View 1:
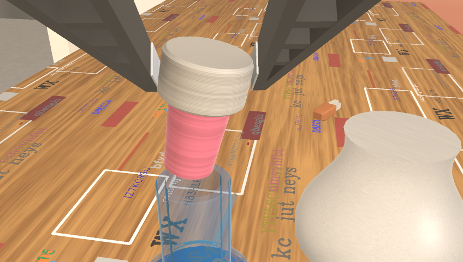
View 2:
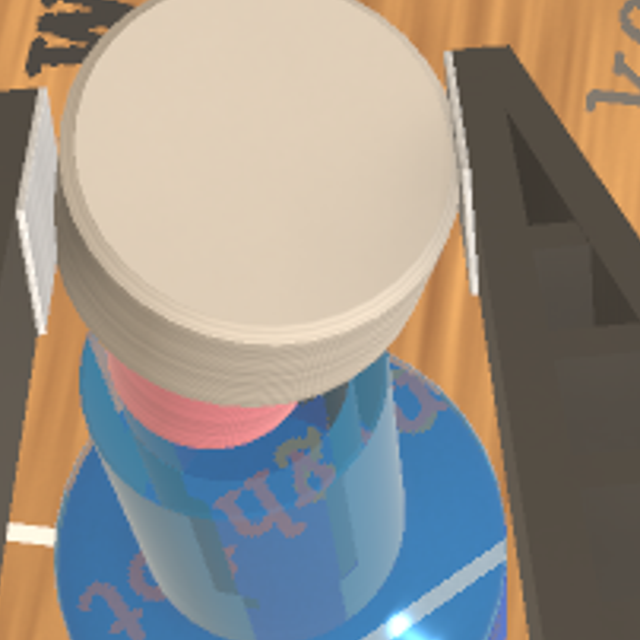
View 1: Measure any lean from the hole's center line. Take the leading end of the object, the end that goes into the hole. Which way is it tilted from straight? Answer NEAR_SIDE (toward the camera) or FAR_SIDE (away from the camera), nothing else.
FAR_SIDE
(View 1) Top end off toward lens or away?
toward
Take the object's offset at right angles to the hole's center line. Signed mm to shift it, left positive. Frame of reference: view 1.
-1.4 mm
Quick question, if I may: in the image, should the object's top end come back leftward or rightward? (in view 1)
It should come back 11° leftward.
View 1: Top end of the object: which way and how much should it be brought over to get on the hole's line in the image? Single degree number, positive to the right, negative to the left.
-11°
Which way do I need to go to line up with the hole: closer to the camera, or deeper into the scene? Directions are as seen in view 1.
Deeper into the scene.
